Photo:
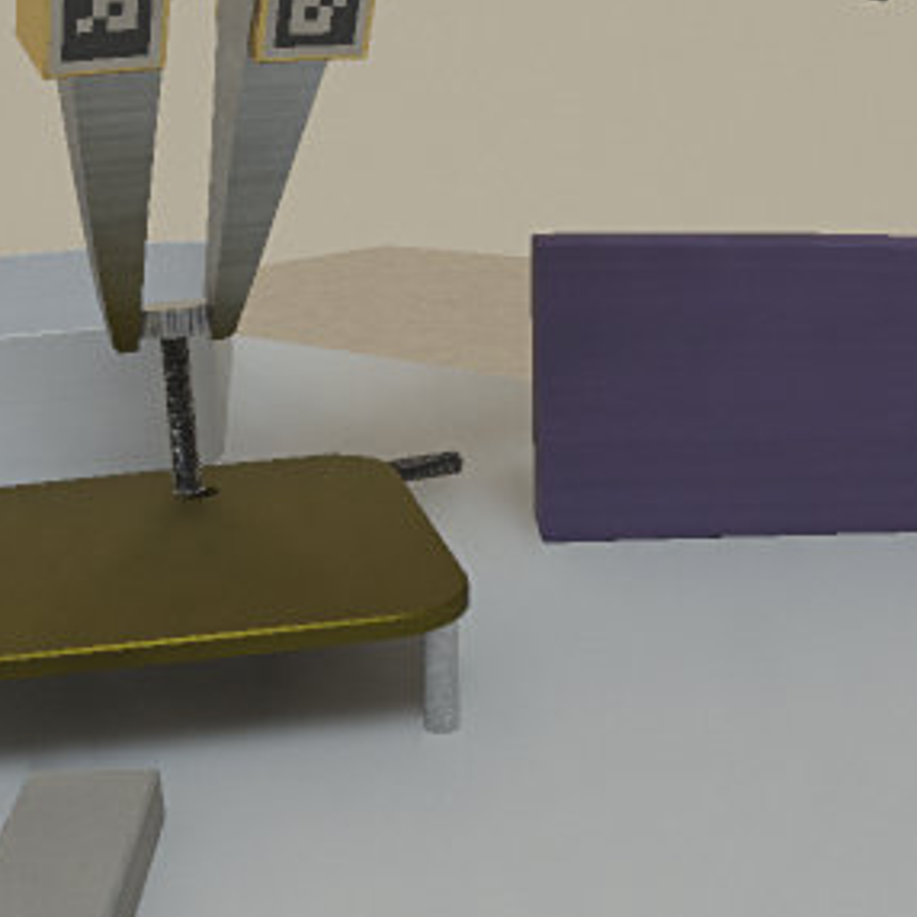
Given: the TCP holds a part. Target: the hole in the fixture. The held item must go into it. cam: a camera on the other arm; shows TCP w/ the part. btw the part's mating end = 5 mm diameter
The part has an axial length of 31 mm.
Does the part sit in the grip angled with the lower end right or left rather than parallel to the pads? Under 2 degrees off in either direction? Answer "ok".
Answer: ok
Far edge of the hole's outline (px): (198, 486)
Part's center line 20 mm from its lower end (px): (176, 371)
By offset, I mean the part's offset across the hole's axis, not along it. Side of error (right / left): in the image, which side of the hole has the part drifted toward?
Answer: Left
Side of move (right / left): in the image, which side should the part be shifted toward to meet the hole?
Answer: Right
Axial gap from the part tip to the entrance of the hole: 0.2 mm
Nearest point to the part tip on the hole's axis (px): (199, 490)
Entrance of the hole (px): (199, 491)
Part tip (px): (188, 491)
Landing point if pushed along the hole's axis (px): (188, 492)
